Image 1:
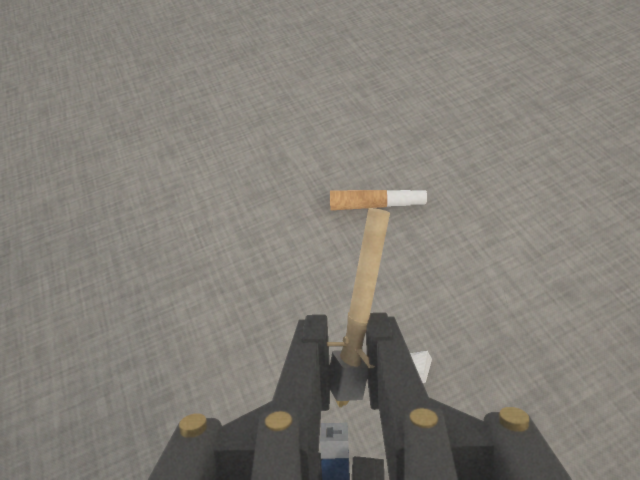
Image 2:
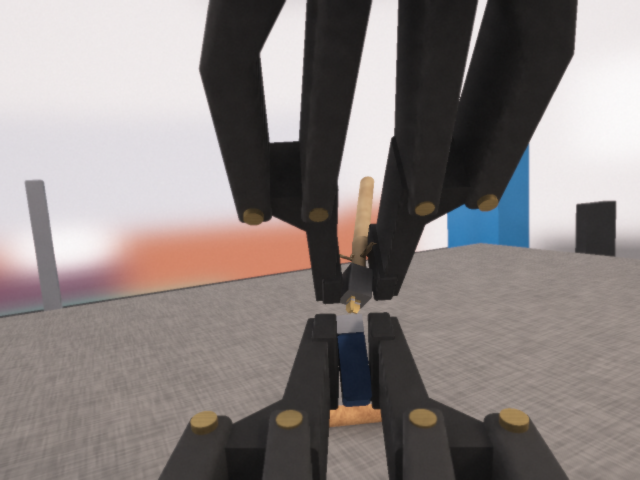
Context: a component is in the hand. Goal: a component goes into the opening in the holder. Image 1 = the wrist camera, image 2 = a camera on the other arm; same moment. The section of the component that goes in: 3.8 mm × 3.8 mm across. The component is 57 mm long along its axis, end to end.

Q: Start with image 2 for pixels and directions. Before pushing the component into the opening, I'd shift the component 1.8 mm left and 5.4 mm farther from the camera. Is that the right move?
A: No. That move goes the wrong way. Tilt the component's rear end 12° left and 3° closer to the camera, pivoting on its tip. Twist it 20° clockwise, as seen from its rear end. Move the component 1.8 mm left and 5.4 mm closer to the camera. Then slide it straight in.

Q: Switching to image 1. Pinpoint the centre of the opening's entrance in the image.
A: (334, 431)

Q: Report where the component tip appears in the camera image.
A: (341, 404)

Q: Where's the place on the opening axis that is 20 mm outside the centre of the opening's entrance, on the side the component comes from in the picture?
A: (330, 367)

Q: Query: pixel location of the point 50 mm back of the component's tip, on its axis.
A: (374, 237)

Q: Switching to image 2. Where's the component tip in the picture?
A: (353, 312)

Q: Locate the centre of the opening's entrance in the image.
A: (348, 320)

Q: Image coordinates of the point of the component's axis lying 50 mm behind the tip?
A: (365, 195)

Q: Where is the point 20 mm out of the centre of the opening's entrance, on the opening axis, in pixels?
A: (341, 263)

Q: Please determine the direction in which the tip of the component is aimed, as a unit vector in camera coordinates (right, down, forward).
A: [-0.14, 0.80, -0.58]

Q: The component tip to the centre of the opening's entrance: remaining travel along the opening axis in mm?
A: 5.0 mm

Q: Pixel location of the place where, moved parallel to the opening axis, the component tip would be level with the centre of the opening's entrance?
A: (354, 327)

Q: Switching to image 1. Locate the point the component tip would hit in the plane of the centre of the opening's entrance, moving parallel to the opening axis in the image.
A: (342, 419)
